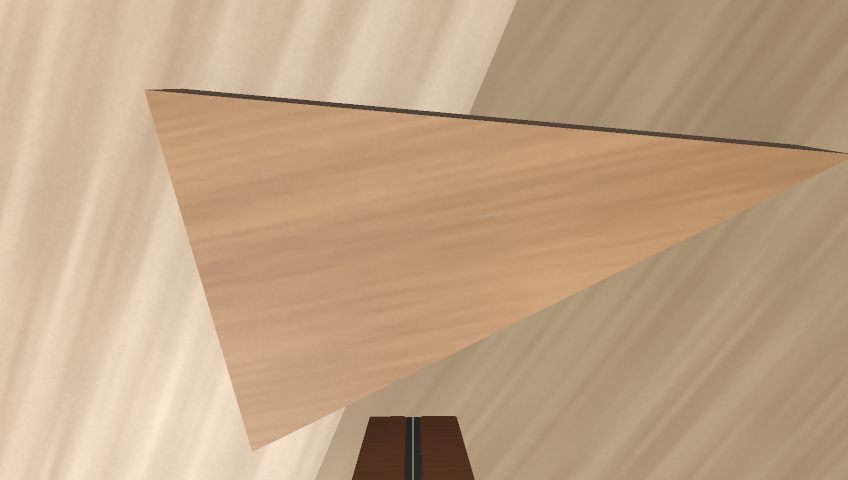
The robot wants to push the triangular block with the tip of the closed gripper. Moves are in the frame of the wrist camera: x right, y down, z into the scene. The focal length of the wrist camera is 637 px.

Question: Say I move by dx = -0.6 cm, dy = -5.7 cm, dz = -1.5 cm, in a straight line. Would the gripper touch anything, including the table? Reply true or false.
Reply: true

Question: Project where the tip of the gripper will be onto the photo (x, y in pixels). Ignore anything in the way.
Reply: [378, 160]

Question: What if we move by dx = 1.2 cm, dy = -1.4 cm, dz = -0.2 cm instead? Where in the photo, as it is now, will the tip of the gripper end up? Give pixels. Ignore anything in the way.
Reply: [472, 379]
